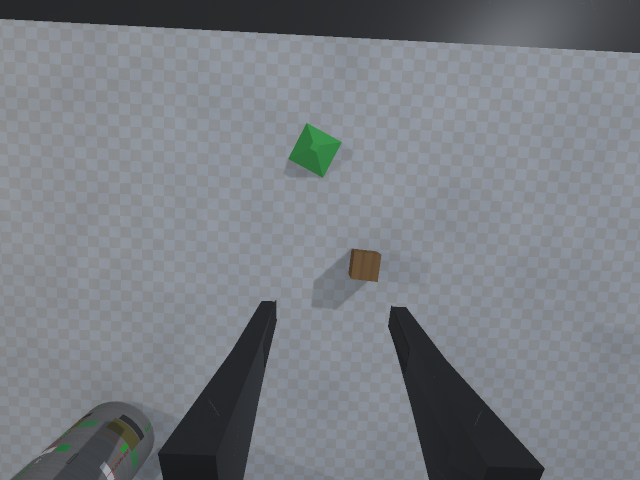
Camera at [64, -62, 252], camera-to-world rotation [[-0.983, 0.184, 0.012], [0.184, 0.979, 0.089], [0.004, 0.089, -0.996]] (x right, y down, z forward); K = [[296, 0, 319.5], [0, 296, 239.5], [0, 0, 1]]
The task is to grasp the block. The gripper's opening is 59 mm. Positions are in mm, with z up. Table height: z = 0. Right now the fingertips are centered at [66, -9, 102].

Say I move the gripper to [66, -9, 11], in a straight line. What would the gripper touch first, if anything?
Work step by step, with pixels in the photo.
Path of the gripper's tip: [333, 313] to [327, 276]
Height above the table: 102 mm to 11 mm
After 82 mm, a finger hits the block at [372, 281].
Answer: The block

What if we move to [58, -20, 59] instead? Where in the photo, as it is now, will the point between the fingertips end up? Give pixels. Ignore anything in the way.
[338, 274]

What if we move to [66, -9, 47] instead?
[329, 287]

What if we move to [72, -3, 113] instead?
[323, 335]

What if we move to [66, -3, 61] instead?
[331, 302]
